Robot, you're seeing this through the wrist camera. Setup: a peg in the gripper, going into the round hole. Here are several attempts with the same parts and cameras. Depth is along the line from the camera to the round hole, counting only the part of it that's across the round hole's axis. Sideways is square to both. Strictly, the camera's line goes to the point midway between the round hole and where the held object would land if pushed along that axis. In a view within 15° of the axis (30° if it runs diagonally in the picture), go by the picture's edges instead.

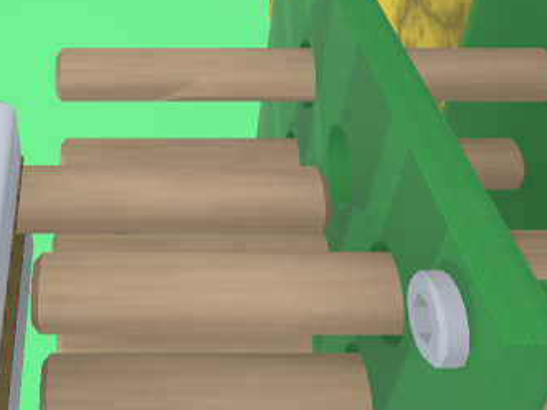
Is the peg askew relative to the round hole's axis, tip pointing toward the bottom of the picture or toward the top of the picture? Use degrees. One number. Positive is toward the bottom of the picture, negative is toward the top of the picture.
0
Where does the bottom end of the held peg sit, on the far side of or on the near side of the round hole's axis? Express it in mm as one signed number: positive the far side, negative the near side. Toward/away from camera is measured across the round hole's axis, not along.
-3
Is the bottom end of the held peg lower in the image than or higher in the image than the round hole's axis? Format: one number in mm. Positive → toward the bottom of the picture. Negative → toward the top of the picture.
3
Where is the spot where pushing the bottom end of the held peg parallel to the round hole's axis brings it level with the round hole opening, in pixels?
(350,200)

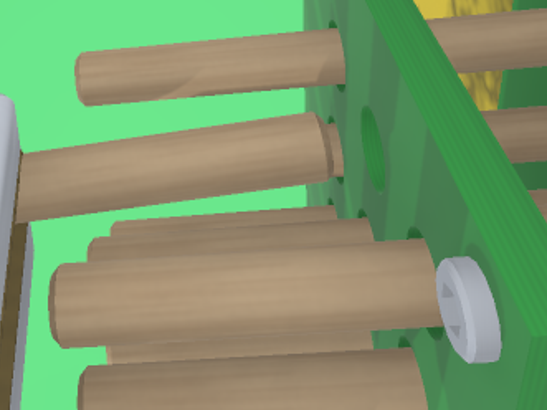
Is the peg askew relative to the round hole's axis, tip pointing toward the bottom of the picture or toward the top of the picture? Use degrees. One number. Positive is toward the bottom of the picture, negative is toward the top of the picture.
-3
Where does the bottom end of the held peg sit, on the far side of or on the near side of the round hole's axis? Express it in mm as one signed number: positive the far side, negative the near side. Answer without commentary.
-4
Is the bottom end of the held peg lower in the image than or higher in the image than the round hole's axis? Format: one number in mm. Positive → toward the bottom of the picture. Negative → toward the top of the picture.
-1
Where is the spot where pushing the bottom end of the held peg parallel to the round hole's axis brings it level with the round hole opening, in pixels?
(379,140)

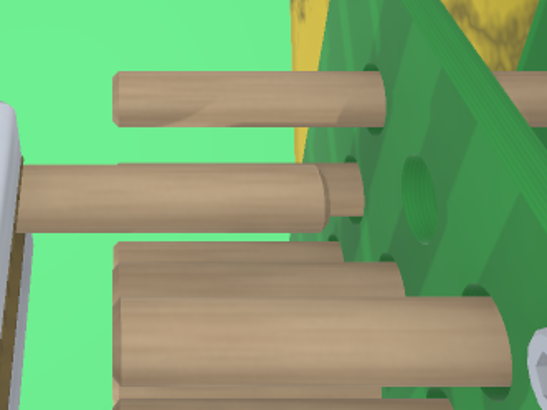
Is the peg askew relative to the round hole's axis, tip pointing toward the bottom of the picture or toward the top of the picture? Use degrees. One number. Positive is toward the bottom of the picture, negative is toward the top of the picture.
0
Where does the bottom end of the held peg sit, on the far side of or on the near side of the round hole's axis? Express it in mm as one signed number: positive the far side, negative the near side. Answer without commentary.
0
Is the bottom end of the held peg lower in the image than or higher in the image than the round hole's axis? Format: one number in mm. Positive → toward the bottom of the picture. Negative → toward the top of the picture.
0
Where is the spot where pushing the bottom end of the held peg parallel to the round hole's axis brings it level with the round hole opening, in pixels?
(418,198)

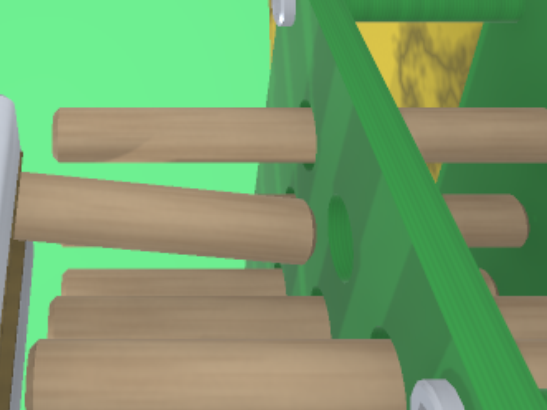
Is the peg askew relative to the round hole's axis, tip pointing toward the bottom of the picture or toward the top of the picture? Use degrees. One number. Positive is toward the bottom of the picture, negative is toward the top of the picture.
5
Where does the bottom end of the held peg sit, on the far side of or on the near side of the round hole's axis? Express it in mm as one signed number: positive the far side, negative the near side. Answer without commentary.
2
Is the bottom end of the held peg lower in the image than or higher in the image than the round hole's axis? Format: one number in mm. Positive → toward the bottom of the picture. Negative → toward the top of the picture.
-1
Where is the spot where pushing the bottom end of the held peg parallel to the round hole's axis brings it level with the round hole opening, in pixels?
(335,232)

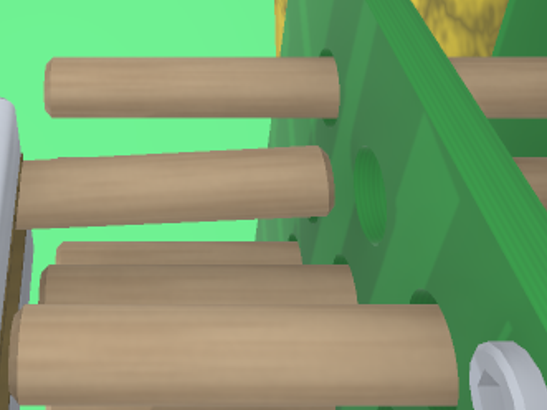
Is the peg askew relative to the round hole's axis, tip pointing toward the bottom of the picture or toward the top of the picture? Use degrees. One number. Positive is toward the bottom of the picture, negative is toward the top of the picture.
-3
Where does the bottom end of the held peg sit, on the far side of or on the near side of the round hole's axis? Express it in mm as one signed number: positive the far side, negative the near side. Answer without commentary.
4
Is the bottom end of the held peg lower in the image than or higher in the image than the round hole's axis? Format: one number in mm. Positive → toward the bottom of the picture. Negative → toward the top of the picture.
-1
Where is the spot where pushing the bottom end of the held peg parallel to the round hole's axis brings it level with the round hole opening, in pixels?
(355,179)

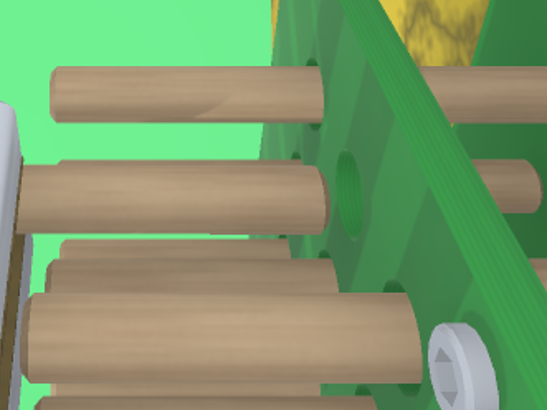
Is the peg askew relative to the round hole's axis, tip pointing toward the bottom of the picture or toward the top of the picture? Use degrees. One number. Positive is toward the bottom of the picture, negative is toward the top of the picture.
0
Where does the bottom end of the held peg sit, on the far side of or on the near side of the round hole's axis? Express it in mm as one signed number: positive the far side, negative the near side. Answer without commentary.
1
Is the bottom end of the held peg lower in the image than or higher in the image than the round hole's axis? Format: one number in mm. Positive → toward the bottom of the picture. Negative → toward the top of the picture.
1
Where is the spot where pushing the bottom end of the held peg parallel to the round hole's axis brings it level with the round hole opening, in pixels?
(346,199)

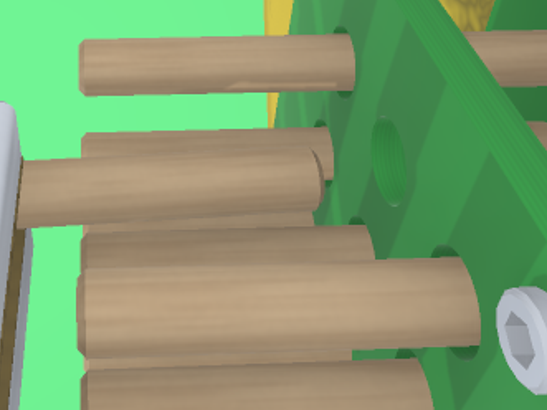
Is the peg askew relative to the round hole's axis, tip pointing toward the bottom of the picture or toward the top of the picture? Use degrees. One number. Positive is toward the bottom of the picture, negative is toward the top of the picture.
-2
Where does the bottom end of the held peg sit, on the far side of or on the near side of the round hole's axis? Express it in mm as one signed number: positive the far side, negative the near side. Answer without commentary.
4
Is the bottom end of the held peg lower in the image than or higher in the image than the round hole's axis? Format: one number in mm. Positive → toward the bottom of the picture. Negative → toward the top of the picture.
1
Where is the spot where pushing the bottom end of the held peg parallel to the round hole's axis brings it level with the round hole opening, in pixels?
(373,175)

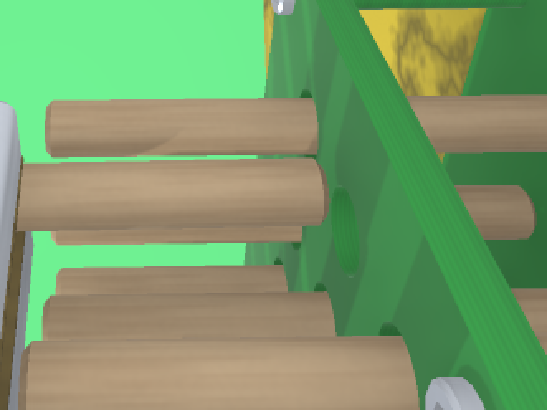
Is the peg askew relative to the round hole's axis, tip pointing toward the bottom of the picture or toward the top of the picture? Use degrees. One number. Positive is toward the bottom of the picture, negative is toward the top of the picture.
0
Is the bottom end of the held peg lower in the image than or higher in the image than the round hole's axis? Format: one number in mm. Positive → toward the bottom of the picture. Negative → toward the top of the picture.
-4
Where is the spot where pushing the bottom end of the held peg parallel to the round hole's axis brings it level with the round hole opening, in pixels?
(340,190)
